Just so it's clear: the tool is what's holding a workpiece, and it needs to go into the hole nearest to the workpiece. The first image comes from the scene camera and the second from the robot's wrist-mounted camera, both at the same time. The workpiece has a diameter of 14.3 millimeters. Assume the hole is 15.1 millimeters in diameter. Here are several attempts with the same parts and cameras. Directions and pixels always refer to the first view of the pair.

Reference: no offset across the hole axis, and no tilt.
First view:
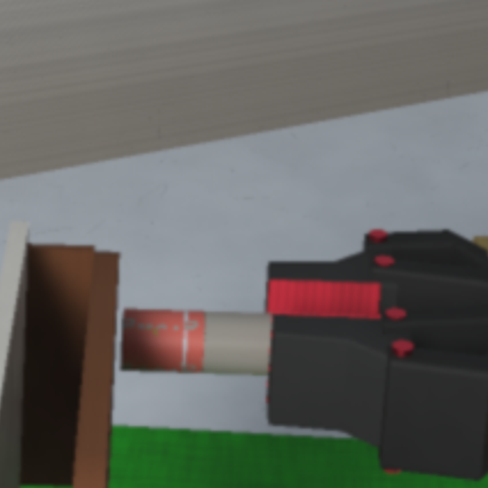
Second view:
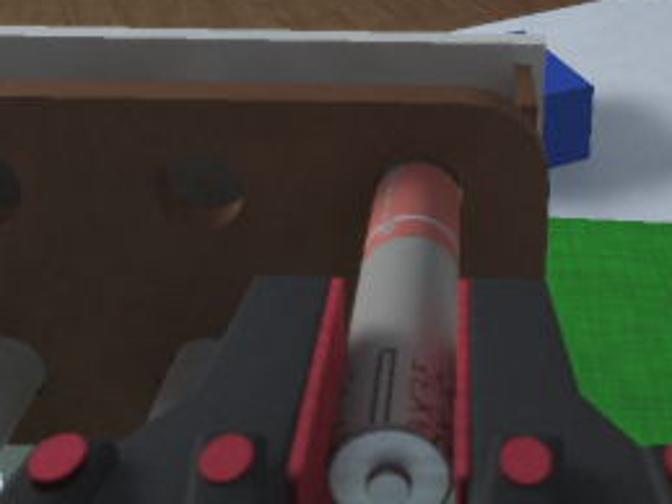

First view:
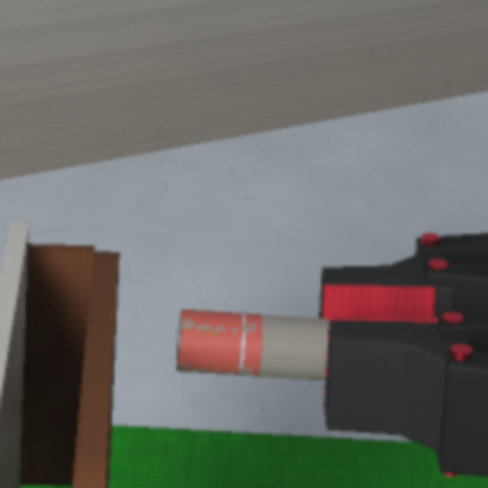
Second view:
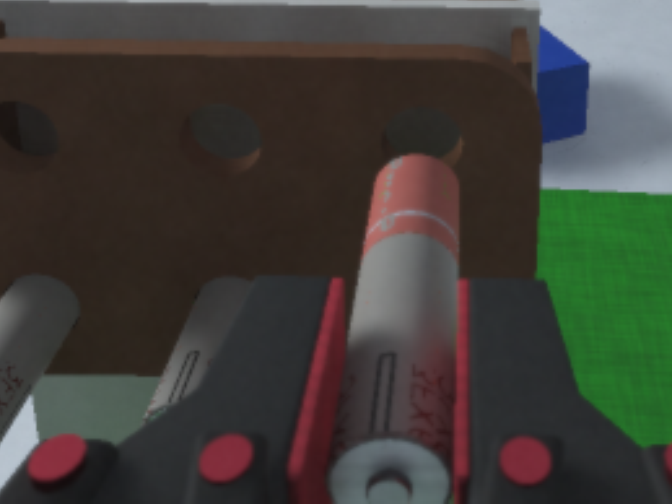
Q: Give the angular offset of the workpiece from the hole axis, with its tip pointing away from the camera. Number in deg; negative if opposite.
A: -1

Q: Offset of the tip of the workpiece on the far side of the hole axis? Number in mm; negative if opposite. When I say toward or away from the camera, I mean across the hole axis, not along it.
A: 0

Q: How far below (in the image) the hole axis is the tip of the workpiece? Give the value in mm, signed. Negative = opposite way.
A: 0
